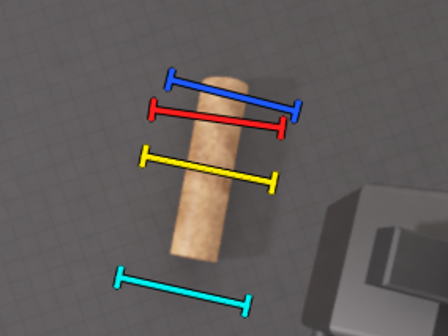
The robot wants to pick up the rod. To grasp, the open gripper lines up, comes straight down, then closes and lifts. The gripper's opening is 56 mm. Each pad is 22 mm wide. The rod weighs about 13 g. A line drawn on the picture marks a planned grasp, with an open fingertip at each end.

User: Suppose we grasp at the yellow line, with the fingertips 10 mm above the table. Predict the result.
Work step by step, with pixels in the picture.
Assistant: Open fingertips: (144, 156) and (273, 182)
Way in: clear.
The fingers overlap it by 9 mm from their tips.
Width at the pads: 18 mm
Once gripped, the pads press on it about 5° from head-on.
Weight: about 13 g
Center of mass: (209, 170), 0 mm horizontally from the middle of where it's gripped
The pads can hold that.
Answer: It's held firmly, and lifts cleanly.
